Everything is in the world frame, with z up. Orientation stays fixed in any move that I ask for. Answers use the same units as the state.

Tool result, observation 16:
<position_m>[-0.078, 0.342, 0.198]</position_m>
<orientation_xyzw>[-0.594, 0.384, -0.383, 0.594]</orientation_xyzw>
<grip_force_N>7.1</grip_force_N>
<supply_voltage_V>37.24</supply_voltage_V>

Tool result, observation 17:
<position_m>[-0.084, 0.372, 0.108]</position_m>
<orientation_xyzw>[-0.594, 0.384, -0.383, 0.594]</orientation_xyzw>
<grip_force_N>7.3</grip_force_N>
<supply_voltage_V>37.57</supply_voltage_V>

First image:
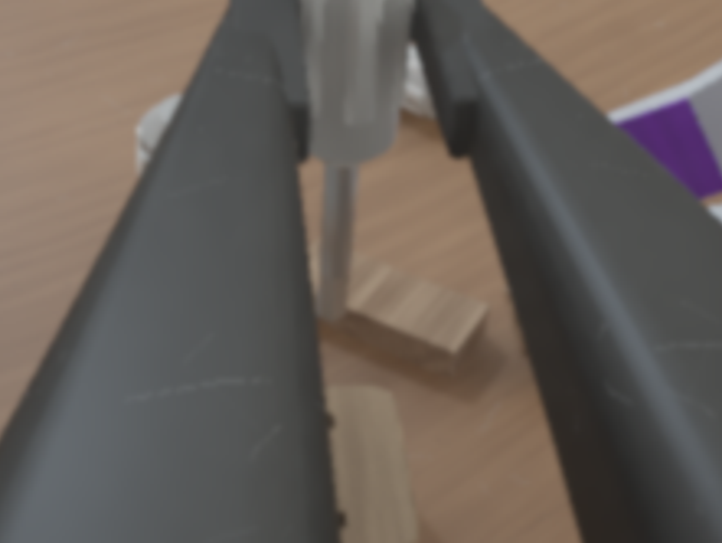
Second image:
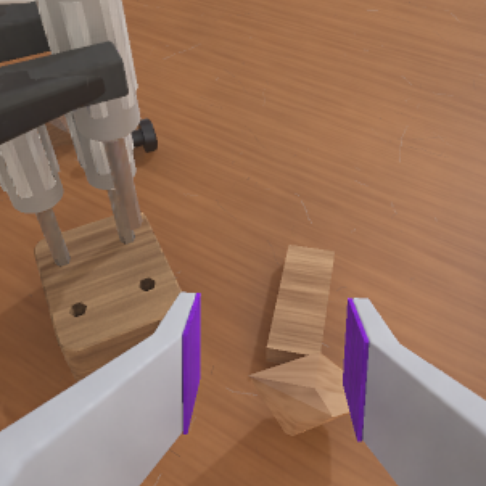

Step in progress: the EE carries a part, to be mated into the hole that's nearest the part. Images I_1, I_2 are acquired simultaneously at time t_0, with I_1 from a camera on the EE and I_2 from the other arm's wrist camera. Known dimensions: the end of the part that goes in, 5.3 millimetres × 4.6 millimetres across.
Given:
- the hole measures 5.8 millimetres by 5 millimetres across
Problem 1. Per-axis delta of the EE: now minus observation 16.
[-0.006, 0.030, -0.090]

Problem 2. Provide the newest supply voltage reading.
37.57 V
